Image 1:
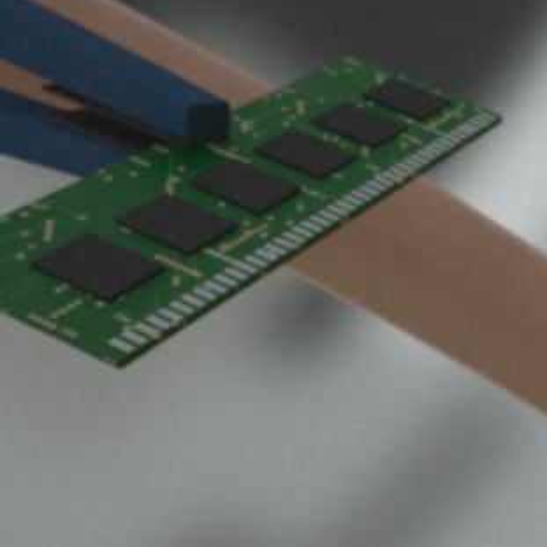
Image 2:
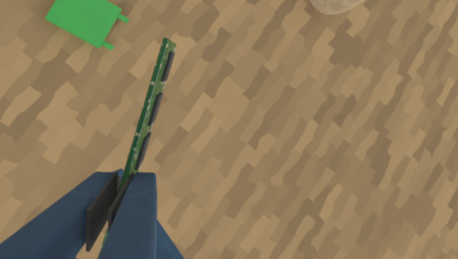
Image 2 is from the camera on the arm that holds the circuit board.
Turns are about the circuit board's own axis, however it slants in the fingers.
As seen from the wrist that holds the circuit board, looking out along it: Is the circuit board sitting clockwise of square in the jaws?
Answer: yes

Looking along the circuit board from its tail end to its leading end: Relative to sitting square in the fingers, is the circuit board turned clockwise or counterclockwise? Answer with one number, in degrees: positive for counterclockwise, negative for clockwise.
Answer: -16

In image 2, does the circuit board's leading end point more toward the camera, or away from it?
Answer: away

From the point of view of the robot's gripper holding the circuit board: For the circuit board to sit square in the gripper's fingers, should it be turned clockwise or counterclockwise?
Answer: counterclockwise

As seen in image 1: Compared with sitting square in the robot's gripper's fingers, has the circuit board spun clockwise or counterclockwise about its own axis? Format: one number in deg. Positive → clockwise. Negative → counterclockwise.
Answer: -16
